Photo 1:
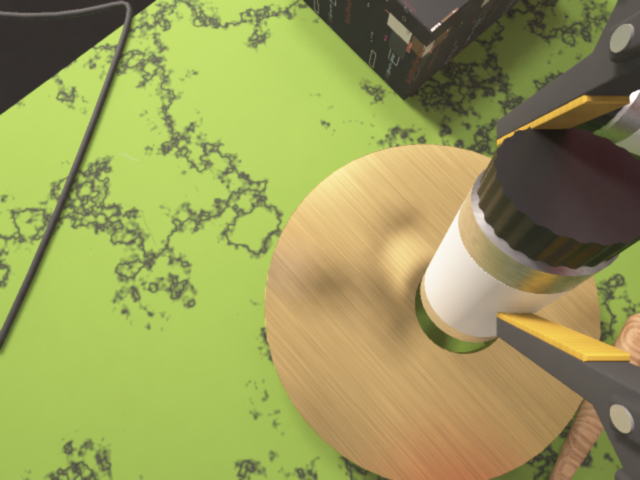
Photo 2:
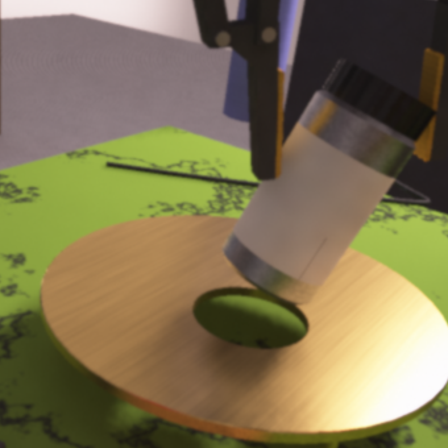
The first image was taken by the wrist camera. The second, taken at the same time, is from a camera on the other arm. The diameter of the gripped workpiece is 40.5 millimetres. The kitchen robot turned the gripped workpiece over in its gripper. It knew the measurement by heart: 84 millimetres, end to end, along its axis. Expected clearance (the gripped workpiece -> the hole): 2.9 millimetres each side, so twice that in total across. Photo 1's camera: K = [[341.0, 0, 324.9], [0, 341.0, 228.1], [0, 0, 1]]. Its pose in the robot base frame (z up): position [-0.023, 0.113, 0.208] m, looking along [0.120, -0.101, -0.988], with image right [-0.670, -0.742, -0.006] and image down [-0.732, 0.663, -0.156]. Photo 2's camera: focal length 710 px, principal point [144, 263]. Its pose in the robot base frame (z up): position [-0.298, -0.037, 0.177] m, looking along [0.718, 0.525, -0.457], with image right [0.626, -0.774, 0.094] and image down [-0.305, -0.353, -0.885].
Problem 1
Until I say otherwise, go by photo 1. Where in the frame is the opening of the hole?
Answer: [461, 305]
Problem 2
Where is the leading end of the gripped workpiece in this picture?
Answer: [464, 298]
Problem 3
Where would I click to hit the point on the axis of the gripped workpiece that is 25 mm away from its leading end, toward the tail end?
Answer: [485, 275]
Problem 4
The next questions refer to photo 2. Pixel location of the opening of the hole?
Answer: [250, 315]
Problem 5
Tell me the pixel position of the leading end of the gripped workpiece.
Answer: [264, 277]
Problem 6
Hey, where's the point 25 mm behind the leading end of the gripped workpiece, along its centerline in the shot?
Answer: [298, 223]
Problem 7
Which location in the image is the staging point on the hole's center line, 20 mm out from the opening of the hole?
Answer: [258, 271]
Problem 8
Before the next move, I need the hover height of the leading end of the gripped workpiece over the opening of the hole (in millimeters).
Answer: 15.2 mm
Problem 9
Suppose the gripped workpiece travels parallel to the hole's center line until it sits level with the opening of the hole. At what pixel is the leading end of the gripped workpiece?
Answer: [257, 310]
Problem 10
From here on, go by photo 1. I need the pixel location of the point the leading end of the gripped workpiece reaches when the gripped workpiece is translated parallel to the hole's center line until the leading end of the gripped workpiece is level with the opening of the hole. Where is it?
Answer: [452, 296]
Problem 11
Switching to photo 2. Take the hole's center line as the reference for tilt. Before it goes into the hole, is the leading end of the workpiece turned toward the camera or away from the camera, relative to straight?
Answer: toward
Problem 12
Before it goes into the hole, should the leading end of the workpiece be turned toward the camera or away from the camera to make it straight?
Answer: away
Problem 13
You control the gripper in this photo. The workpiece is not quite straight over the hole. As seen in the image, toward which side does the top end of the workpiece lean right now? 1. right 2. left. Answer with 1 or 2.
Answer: 1
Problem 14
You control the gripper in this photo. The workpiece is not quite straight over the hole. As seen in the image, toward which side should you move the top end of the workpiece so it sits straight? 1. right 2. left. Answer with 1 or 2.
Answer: 2
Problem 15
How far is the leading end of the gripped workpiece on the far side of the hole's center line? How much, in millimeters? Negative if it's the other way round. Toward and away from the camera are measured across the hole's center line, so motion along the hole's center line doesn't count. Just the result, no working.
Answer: 5.4
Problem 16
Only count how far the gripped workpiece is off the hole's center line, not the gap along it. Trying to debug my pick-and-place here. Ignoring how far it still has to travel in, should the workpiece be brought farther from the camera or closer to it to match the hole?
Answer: Closer
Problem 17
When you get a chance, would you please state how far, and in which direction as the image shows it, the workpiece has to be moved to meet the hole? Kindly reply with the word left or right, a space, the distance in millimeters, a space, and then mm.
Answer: left 2.4 mm
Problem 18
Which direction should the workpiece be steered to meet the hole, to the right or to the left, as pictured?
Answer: It should be steered to the left.
